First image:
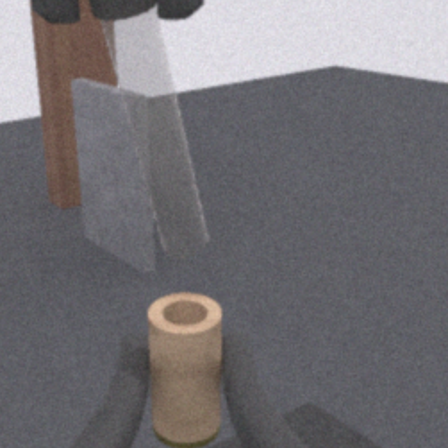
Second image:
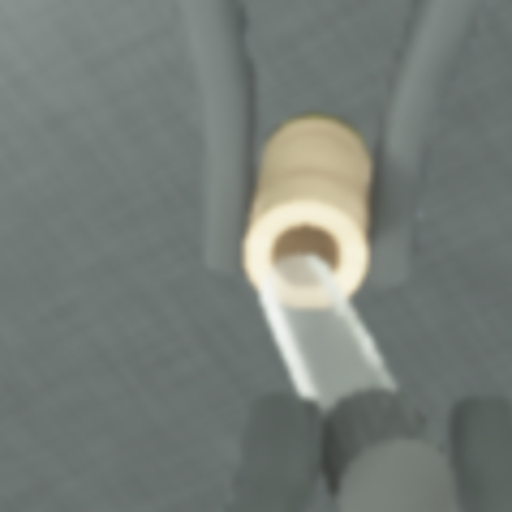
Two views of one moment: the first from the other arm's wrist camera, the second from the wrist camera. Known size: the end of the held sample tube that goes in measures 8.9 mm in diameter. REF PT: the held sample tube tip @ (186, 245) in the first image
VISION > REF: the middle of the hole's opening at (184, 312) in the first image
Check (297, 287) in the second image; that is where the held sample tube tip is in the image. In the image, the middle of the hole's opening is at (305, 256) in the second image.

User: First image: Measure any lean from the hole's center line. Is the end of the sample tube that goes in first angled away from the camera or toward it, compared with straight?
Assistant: away

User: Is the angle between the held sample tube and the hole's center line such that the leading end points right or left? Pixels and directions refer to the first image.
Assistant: Right

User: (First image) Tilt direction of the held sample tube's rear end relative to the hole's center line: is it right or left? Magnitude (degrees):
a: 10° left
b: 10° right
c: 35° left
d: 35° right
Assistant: a

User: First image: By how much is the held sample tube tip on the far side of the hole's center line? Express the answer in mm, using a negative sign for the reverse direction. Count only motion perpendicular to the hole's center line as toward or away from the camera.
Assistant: -5.1

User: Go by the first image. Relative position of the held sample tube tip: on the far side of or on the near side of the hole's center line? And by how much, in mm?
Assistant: Near side, 5.1 mm

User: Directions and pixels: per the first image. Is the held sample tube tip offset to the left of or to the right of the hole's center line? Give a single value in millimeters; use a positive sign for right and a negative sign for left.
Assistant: +0.4

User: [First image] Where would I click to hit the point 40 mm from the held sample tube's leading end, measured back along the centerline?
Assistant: (139, 58)

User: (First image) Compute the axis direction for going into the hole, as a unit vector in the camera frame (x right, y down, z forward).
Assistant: [0.02, 0.89, 0.45]

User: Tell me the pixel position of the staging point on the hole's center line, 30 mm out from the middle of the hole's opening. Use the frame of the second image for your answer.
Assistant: (293, 371)

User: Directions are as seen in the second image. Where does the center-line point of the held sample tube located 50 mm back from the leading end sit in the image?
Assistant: (373, 444)

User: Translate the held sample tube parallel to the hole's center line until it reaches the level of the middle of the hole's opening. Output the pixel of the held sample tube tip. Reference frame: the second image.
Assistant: (305, 221)

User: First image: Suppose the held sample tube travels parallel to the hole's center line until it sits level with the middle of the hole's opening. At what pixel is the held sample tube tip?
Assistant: (187, 326)

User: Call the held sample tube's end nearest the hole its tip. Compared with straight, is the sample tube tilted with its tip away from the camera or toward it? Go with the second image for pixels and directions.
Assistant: It's tilted with its tip away from the camera.

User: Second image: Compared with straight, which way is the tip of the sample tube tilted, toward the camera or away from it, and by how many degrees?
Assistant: Away from the camera, 11°
